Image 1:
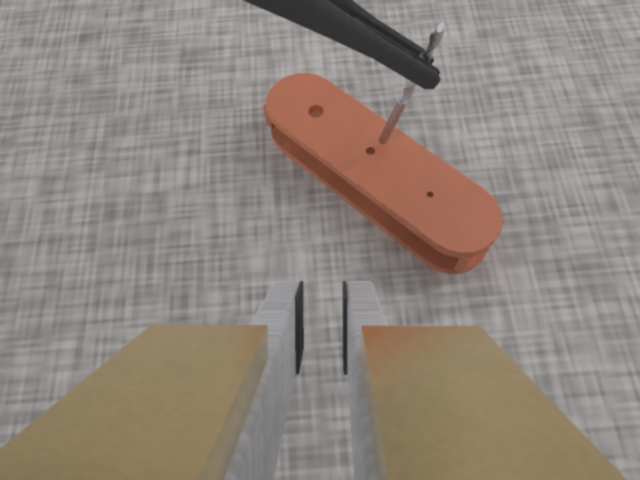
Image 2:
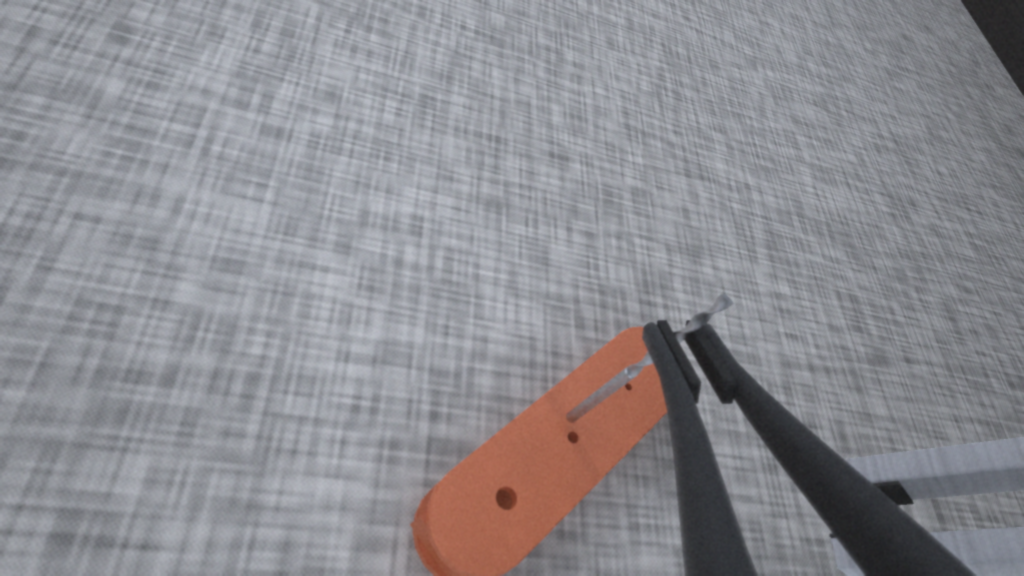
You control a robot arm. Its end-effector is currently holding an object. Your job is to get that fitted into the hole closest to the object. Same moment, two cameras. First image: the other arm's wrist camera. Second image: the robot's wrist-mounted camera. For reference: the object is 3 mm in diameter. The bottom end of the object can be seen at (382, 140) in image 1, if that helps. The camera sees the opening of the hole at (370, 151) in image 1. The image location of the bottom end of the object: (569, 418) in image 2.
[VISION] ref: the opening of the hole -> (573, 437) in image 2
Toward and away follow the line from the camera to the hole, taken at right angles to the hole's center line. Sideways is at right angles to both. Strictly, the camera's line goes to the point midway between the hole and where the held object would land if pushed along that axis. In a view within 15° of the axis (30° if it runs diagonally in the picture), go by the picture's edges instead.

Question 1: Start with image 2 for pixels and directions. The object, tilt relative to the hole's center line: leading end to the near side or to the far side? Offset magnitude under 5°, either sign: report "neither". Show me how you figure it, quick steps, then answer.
Leading end at (569, 418)
50 mm back along its center line: (702, 317)
If it were straight, that would be at (676, 336)
The difference has a component of 37.1 px to the far side
At about 3.44 px/mm, that's 37.1 / 3.44 = 10.8 mm
Its rear end leans asin(10.8 / 50) = 12° that way, so its leading end points to the near side
Final answer: near side
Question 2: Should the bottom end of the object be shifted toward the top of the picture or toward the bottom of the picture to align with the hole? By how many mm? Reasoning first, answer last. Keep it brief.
Leading end at (569, 418), hole at (573, 437)
Gap along the axis ≈ 2.6 mm
Pushed straight in, it lands at (565, 421)
Its miss has a component of 17.1 px toward the top of the picture
Scale that way ≈ 3.85 px/mm
Offset = 17.1 / 3.85 = 4.4 mm
Final answer: 4.4 mm down
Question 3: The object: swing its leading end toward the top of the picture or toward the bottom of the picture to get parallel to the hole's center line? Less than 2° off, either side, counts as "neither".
neither
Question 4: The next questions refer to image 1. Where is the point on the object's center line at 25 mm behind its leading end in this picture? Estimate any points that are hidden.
(402, 101)
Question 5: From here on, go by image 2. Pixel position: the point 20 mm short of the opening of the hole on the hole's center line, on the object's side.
(608, 412)
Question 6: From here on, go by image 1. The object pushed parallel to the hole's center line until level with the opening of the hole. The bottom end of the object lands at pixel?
(381, 145)
